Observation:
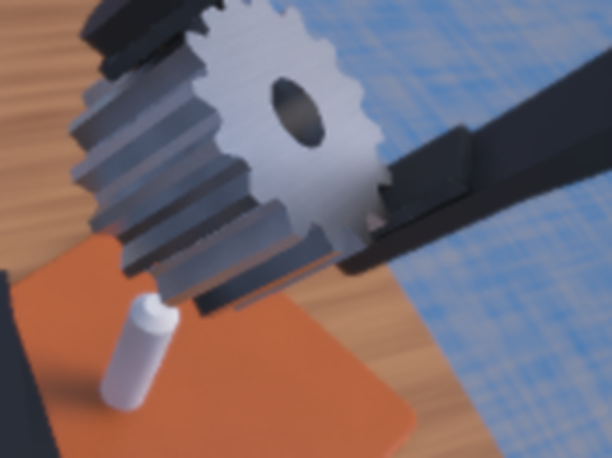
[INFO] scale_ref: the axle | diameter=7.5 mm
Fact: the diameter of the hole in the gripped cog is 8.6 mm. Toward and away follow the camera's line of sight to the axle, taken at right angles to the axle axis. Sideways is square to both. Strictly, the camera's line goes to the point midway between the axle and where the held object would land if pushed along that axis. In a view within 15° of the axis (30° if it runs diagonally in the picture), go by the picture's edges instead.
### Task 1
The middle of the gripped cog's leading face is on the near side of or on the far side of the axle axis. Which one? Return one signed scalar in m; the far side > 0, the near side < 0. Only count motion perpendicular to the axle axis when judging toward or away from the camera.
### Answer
-0.011
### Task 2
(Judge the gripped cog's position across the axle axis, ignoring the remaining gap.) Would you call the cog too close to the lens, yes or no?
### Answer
Yes
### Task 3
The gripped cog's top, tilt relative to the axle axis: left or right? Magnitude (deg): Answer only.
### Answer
29° right
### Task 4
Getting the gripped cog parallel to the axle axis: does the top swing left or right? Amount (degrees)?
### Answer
29° left
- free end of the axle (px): (157, 306)
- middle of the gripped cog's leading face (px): (175, 190)
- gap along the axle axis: 0.033 m
